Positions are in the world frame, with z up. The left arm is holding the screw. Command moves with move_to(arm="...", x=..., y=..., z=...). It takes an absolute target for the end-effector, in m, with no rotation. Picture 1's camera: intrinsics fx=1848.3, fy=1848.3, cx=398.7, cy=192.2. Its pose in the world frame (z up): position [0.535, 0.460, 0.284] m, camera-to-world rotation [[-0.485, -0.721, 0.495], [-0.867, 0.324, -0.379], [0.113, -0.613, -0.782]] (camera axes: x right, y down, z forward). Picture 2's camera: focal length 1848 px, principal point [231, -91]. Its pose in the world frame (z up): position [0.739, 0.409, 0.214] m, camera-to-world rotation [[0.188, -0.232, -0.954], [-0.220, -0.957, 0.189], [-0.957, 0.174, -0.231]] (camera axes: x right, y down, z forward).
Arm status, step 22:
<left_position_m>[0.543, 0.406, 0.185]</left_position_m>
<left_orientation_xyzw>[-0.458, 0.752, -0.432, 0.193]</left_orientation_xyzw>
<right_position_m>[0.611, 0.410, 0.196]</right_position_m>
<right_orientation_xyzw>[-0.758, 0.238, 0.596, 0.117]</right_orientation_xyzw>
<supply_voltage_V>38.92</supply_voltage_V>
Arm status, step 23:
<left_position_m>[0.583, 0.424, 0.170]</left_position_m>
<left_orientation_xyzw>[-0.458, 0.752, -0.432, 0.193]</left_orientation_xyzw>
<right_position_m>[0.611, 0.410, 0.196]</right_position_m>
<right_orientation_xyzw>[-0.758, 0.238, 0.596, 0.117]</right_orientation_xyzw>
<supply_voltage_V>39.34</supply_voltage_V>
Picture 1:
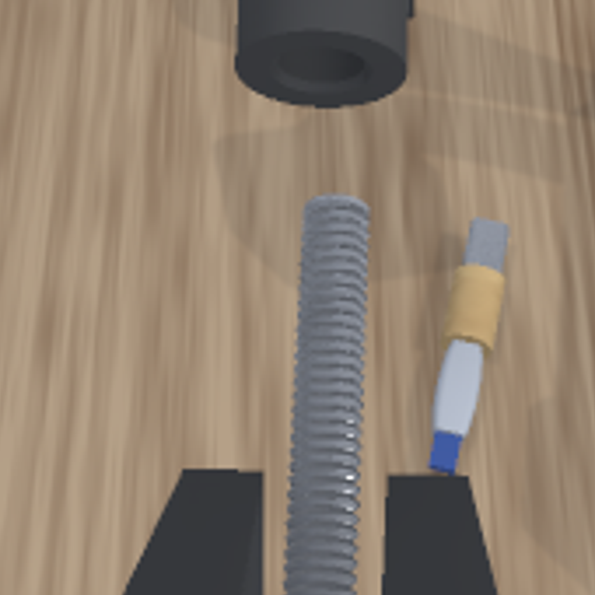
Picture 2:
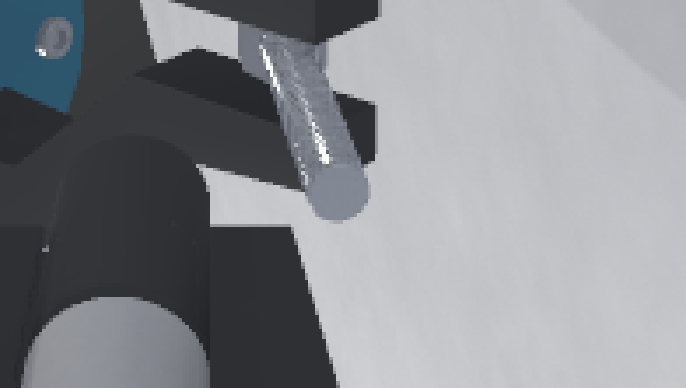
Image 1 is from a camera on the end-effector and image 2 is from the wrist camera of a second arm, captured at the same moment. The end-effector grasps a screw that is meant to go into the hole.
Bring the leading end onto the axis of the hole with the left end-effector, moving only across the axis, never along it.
move_to(arm="left", x=0.581, y=0.428, z=0.185)
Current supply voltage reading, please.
39.34 V
